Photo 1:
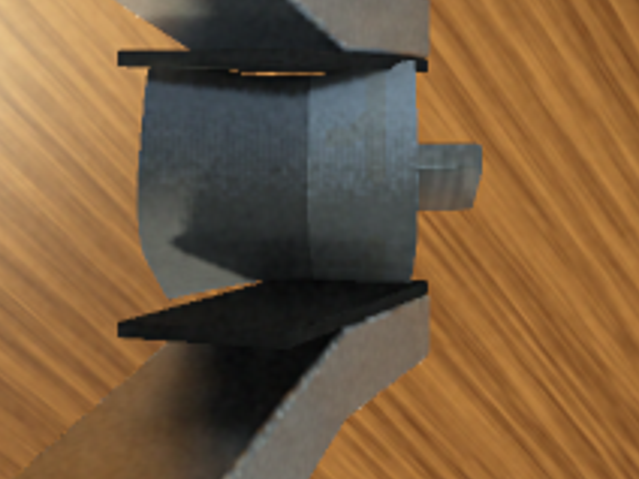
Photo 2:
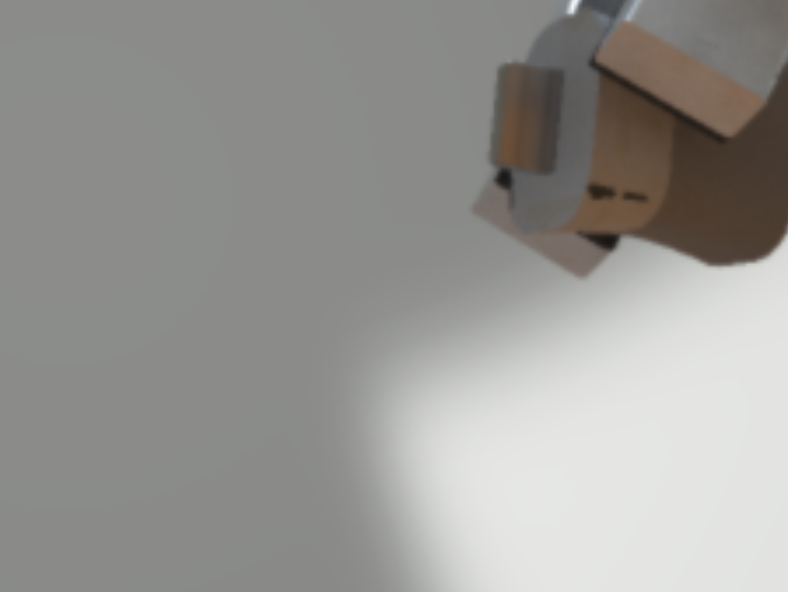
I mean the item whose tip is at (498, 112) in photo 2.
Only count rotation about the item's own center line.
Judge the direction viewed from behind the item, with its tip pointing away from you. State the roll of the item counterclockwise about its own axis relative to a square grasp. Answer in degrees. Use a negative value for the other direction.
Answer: +25

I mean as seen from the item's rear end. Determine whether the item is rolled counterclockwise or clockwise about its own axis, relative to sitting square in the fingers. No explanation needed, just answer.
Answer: counterclockwise
